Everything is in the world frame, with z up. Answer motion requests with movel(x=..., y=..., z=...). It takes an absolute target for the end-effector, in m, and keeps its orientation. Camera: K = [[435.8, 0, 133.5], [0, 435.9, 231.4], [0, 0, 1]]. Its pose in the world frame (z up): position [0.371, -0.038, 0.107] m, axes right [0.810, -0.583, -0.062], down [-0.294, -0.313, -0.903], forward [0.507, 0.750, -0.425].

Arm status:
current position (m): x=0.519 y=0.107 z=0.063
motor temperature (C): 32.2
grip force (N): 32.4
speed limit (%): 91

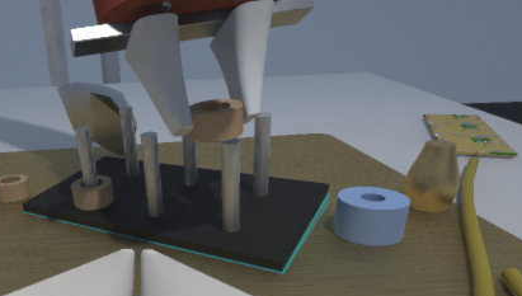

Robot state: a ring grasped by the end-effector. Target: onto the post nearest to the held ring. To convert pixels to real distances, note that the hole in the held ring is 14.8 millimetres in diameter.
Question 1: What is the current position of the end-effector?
x=0.519 y=0.107 z=0.063
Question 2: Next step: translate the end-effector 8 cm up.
movel(x=0.519, y=0.107, z=0.143)
